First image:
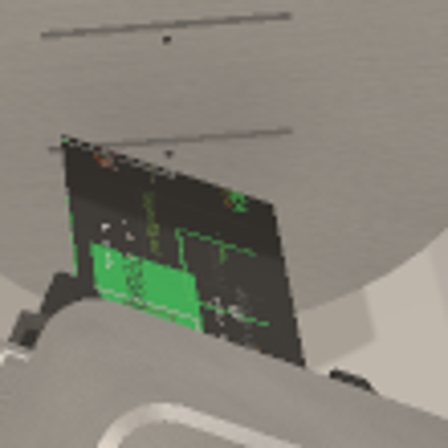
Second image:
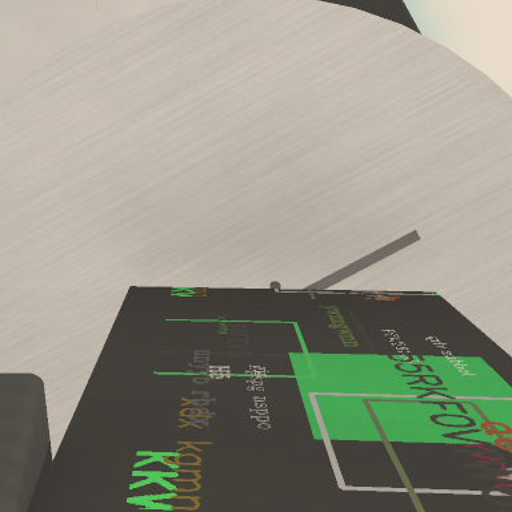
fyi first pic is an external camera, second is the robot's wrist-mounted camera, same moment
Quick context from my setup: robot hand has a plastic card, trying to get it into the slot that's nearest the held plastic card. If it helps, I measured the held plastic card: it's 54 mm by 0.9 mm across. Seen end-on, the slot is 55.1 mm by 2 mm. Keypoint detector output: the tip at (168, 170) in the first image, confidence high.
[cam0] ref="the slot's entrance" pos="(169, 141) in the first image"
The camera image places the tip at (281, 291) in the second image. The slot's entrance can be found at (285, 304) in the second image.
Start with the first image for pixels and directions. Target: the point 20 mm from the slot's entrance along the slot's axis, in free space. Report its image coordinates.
(178, 201)

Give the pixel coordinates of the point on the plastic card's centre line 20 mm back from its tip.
(178, 232)

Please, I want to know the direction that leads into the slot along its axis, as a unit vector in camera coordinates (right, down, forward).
[-0.04, -0.61, 0.79]

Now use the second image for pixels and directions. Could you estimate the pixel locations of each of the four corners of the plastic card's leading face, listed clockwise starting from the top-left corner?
(137, 285), (427, 291), (427, 296), (137, 290)

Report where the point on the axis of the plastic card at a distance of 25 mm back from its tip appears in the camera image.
(297, 336)

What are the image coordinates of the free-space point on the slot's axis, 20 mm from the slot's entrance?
(297, 339)

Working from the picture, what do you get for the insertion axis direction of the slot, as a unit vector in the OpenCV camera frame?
[0.06, -0.04, 1.00]

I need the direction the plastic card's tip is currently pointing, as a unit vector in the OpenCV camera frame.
[0.06, -0.04, 1.00]

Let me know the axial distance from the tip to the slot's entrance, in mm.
5.5

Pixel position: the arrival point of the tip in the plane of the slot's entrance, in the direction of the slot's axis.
(278, 283)

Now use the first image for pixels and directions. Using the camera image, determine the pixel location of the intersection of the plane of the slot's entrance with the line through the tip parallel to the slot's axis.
(165, 154)

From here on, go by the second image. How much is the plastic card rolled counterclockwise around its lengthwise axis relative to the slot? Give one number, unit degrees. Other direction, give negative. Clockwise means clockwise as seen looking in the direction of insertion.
-29

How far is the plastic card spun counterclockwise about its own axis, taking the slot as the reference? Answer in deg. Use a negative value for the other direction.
-29

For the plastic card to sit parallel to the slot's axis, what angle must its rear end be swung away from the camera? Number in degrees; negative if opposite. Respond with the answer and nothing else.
0

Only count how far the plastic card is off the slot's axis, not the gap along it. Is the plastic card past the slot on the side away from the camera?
No

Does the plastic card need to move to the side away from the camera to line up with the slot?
Yes

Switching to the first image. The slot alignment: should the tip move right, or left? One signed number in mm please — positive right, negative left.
1.2
